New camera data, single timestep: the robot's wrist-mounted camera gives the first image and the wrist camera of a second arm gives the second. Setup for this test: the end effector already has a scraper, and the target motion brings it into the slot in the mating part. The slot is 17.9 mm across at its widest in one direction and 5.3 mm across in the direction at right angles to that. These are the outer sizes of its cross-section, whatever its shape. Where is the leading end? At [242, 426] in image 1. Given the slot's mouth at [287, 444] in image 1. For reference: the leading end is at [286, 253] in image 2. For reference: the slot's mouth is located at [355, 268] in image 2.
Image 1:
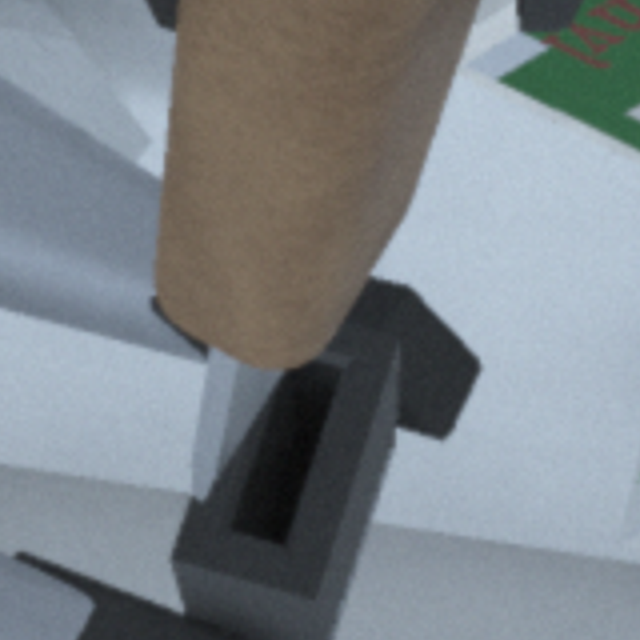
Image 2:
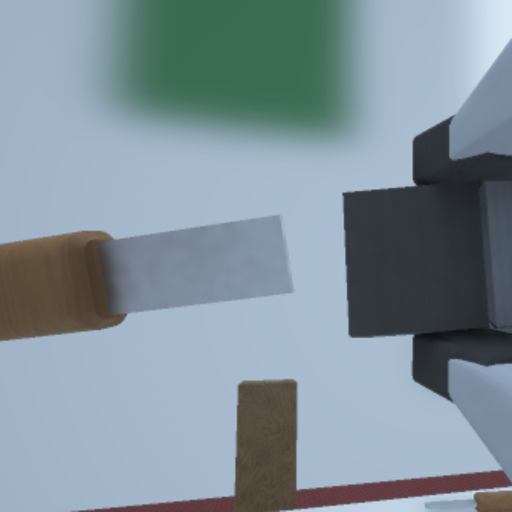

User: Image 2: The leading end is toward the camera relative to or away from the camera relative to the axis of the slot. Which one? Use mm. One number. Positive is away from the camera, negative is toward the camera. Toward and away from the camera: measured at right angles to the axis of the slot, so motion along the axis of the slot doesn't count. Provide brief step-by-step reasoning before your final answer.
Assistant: Image 2: leading end at [286, 253], slot at [355, 268]
Image 1: leading end at [242, 426], slot at [287, 444]
Let g be the gap along the axis, d the offset away from image 2's camera, and s the offset downward in image 2
s ≈ -3.9 mm
In image 2 it looks 12.5 mm out along the axis: 0.97 g - 0.23 d = 12.5
In image 1 it looks -3.7 mm across the axis (right is positive): 0.84 d + 0.54 s = -3.7
Solving: g = 12.4 mm, d = -1.9 mm
Answer: -1.9
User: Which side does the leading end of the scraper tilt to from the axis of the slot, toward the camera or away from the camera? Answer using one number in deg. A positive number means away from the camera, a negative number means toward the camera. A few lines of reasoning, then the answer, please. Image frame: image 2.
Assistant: Leading end at [286, 253]
50 mm back along its center line: [65, 284]
If it were straight, that would be at [39, 274]
The difference has a component of 22.1 px away from the camera
At about 3.91 px/mm, that's 22.1 / 3.91 = 5.7 mm
Its back end leans asin(5.7 / 50) = 7° that way, so its leading end points toward the camera
Answer: -7
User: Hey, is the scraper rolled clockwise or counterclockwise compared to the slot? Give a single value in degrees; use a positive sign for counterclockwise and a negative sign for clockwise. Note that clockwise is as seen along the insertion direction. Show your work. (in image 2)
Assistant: Across its leading end, its midline runs from [280, 214] to [292, 292]
Matched to the slot, that would run from [284, 215] to [289, 292]
So it's rolled about 12° clockwise
Answer: -12
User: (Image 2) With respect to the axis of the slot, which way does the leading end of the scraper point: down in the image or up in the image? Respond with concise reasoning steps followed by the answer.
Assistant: Leading end at [286, 253]
50 mm back along its center line: [65, 284]
If it were straight, that would be at [39, 274]
The difference has a component of 11.8 px down in the image
At about 4.96 px/mm, that's 11.8 / 4.96 = 2.4 mm
Its back end leans asin(2.4 / 50) = 3° that way, so its leading end points up in the image
Answer: up
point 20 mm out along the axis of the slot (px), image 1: [279, 365]
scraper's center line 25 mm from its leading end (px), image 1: [266, 318]
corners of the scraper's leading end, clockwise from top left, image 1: [279, 353], [290, 359], [203, 501], [191, 494]
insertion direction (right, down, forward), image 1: [-0.01, 0.43, 0.90]
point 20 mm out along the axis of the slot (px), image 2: [254, 276]
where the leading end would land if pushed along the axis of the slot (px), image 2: [350, 248]
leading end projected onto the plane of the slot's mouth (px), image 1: [248, 471]
